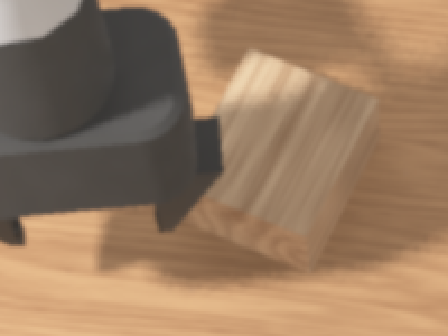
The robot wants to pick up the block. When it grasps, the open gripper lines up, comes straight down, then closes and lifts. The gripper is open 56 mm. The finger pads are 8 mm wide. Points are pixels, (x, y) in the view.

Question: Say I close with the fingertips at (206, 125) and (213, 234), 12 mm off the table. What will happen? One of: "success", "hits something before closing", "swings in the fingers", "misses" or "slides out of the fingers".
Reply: slides out of the fingers
